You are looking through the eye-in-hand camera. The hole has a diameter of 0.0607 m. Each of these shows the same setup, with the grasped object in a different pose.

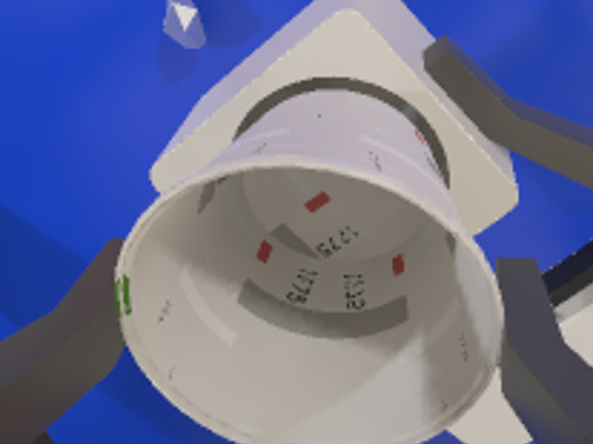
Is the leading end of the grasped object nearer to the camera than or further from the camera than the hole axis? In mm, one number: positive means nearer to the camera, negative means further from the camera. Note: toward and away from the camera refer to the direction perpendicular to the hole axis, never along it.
0

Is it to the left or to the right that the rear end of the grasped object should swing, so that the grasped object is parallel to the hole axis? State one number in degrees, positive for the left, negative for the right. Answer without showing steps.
0
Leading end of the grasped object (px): (337, 181)
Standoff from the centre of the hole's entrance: 0 mm

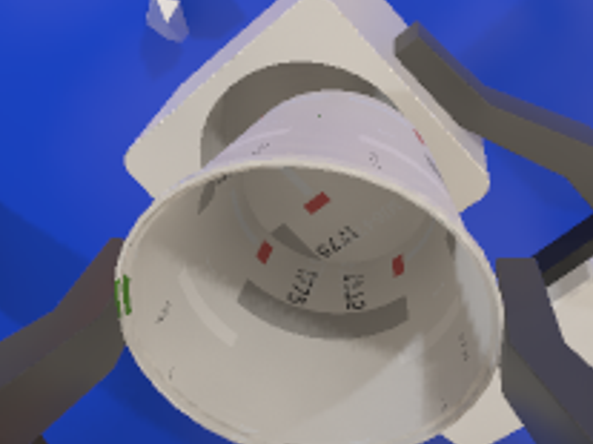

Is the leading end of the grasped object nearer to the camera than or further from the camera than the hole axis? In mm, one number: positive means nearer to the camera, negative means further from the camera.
-1

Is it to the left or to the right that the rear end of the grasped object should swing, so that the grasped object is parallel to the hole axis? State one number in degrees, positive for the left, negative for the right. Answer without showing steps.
0
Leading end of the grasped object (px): (337, 182)
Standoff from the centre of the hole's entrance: 2 mm

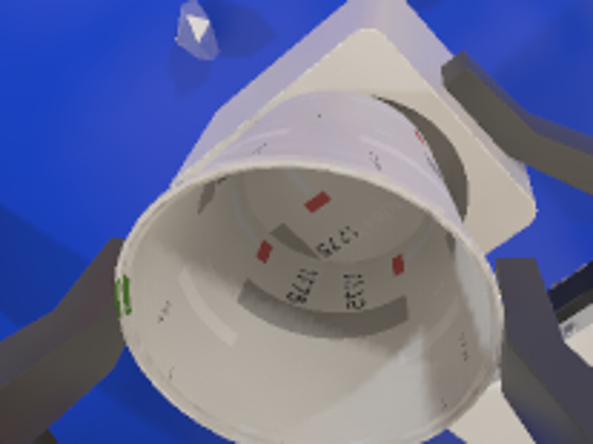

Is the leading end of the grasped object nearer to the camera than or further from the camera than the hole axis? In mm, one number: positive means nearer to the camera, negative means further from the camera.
4

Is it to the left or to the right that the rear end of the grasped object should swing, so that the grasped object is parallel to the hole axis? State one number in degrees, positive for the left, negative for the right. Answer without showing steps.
0
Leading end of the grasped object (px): (337, 181)
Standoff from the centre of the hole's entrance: 0 mm

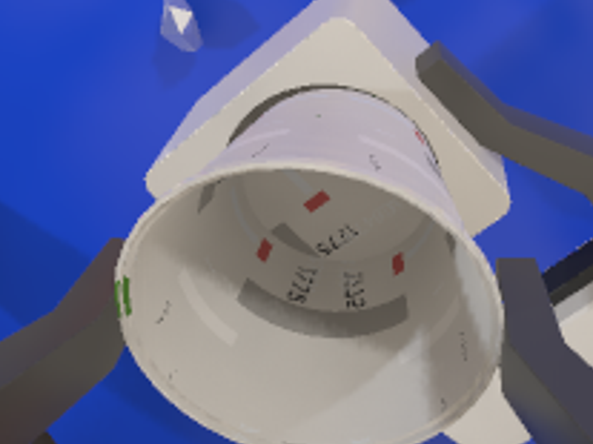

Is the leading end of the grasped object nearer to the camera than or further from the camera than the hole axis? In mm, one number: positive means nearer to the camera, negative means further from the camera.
3

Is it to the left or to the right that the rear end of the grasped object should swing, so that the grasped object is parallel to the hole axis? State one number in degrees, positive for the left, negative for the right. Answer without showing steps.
0
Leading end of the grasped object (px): (336, 180)
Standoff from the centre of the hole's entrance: 1 mm

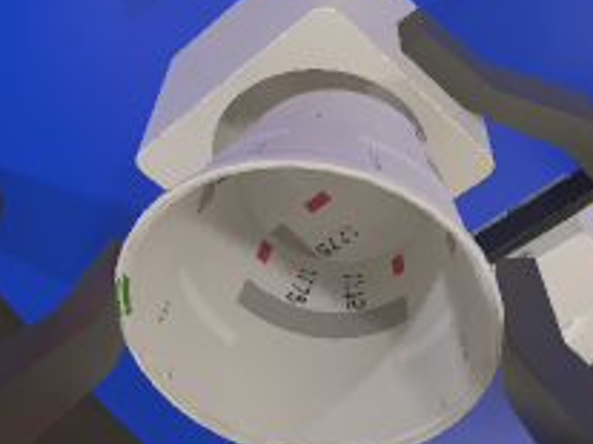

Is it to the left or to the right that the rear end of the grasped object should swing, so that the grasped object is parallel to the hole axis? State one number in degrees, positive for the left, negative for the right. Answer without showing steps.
-5
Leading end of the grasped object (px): (337, 181)
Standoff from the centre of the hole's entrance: 9 mm
